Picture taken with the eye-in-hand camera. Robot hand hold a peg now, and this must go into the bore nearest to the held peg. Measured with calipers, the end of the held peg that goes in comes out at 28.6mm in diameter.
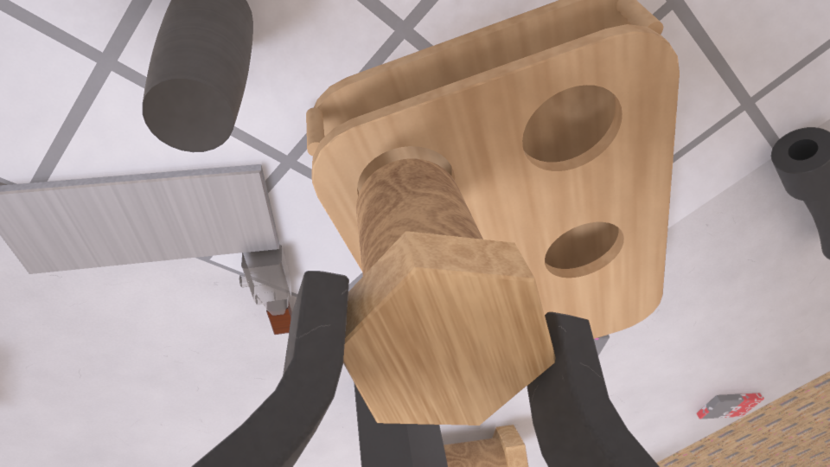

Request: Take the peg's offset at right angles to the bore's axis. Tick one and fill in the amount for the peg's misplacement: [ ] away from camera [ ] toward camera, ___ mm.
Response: Toward camera, 4 mm

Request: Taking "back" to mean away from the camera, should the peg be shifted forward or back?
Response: back

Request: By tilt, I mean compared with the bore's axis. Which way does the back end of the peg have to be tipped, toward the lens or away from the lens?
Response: Away from the lens

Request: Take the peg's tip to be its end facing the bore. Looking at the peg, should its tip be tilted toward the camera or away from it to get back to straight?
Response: toward

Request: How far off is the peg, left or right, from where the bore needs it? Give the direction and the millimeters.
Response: 1 mm left

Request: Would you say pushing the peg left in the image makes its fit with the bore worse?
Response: Yes
